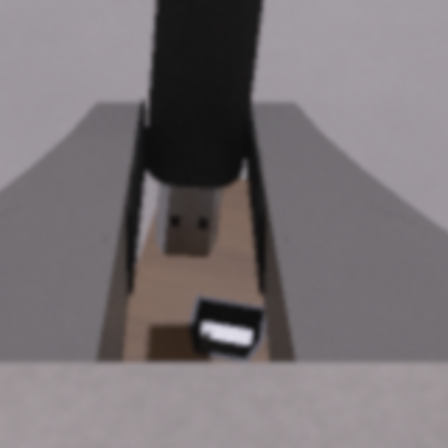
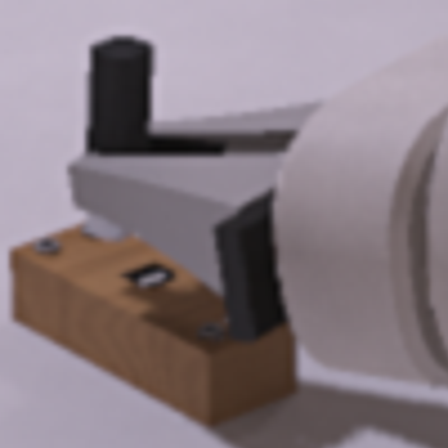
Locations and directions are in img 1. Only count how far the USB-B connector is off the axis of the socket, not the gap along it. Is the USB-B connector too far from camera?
Yes
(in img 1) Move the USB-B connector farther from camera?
No
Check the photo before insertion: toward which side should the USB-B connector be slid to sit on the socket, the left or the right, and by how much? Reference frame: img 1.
The right, 6 mm
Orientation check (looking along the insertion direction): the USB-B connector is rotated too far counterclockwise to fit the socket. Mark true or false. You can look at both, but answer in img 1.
True
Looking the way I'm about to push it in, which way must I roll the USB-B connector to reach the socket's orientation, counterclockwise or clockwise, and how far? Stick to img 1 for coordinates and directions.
Clockwise, 11°.
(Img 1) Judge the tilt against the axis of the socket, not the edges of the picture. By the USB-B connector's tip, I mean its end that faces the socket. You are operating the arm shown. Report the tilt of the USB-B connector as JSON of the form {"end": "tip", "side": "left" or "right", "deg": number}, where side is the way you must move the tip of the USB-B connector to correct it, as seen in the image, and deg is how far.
{"end": "tip", "side": "right", "deg": 3}
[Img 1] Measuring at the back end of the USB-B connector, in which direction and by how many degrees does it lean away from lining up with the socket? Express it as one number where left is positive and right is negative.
-3°
